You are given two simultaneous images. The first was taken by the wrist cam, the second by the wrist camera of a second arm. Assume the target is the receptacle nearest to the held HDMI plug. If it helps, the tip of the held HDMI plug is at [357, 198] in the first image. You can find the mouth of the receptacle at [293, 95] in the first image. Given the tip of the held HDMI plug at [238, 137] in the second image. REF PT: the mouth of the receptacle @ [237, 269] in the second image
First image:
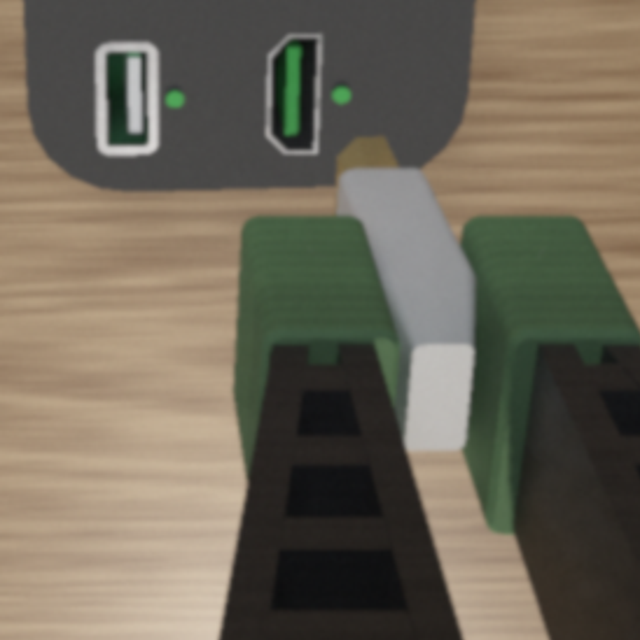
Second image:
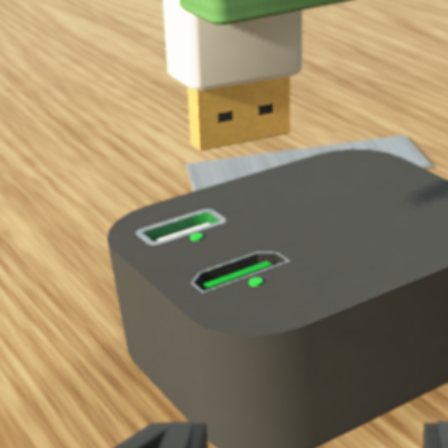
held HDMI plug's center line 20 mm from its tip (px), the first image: [402, 308]
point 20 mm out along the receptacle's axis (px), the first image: [319, 190]
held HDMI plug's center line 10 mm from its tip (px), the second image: [236, 67]
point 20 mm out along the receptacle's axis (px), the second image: [224, 148]
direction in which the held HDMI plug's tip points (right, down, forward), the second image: [-0.05, 0.87, 0.50]
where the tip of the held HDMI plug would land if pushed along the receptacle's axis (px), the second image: [252, 276]
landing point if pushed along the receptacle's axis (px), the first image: [323, 89]
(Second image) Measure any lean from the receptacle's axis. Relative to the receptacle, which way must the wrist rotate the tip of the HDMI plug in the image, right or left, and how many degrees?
Right, 3.9 degrees
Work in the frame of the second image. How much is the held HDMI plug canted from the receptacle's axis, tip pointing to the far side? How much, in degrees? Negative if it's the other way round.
0.0
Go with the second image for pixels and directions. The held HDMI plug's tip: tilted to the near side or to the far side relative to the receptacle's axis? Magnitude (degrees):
0.0 degrees
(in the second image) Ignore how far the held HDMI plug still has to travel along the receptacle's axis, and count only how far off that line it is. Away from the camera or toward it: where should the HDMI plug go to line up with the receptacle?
Away from it
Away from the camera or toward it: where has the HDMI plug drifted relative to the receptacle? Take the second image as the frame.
Toward it
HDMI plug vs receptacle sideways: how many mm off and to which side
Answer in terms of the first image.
3 mm, right
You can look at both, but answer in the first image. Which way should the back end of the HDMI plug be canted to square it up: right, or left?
It should be canted left.
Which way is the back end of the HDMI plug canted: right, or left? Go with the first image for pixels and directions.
It's canted right.
